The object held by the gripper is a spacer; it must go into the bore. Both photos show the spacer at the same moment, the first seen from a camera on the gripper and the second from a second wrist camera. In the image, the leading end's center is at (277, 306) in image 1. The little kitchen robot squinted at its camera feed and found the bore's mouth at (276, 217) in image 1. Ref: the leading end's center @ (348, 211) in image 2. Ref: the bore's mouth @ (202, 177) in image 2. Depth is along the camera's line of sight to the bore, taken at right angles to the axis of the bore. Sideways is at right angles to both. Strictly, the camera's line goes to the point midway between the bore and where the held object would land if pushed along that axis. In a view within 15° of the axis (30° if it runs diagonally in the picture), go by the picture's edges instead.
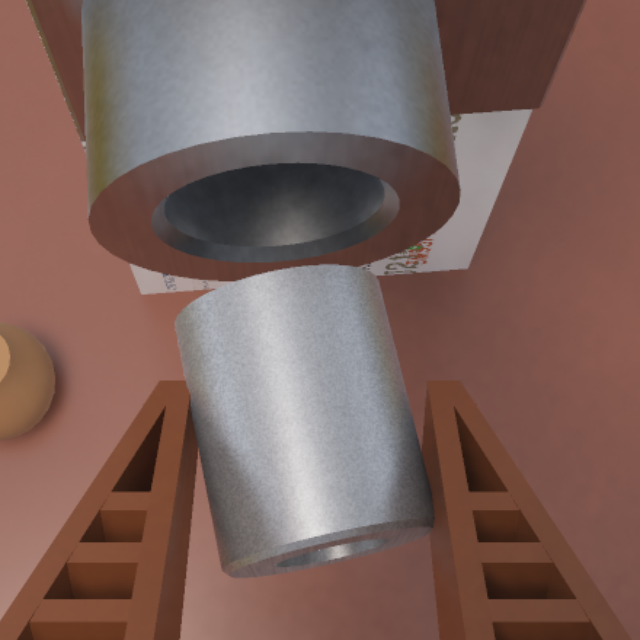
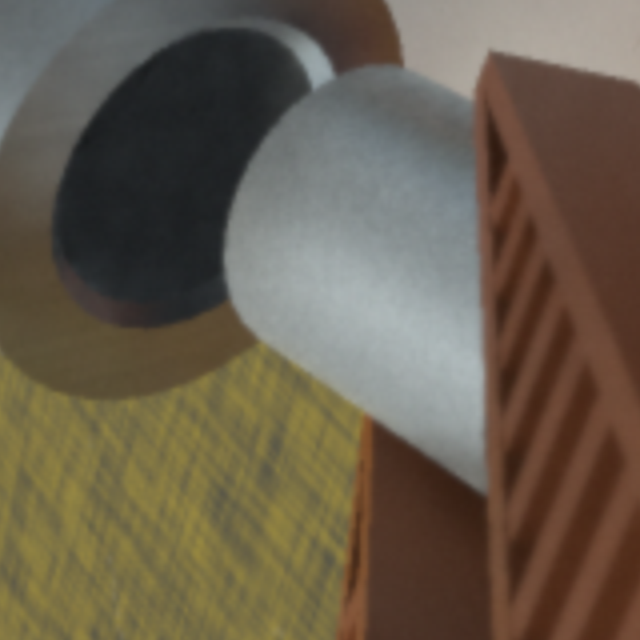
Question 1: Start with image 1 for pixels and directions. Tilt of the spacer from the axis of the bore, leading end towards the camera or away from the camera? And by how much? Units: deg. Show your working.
Leading end at (277, 306)
20 mm back along its center line: (314, 471)
If it were straight, that would be at (291, 474)
The difference has a component of 0.0 px away from the camera
At about 1.58 px/mm, that's 0.0 / 1.58 = 0.0 mm
Its back end leans asin(0.0 / 20) = 0° that way
Answer: 0°
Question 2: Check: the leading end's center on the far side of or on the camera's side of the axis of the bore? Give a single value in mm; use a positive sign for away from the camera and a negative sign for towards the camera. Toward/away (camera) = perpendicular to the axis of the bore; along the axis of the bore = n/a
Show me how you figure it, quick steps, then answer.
Image 1: leading end at (277, 306), bore at (276, 217)
Image 2: leading end at (348, 211), bore at (202, 177)
Let g be the gap along the axis, d the offset away from image 1's camera, and s the offset to the right in image 1
s ≈ -0.7 mm
In image 1 it looks 10.4 mm out along the axis: 0.92 g + 0.39 d = 10.4
In image 2 it looks -5.4 mm across the axis (down is positive): -0.63 d - 0.77 s = -5.4
Solving: g = 7.3 mm, d = 9.4 mm
Answer: 9.4
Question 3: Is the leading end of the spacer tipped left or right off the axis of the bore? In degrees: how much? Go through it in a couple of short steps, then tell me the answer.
Leading end at (277, 306)
20 mm back along its center line: (314, 471)
If it were straight, that would be at (291, 474)
The difference has a component of 22.6 px right
At about 8.86 px/mm, that's 22.6 / 8.86 = 2.6 mm
Its back end leans asin(2.6 / 20) = 7° that way, so its leading end points left
Answer: 7° left
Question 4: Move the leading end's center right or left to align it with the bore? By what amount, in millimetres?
0.7 mm right
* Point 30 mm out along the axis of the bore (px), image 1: (298, 483)
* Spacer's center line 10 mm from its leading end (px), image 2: (432, 260)
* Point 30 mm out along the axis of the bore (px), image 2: (450, 386)
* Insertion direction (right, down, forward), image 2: [-0.59, -0.44, 0.68]
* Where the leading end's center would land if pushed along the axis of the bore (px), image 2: (292, 167)
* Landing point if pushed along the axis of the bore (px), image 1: (272, 248)
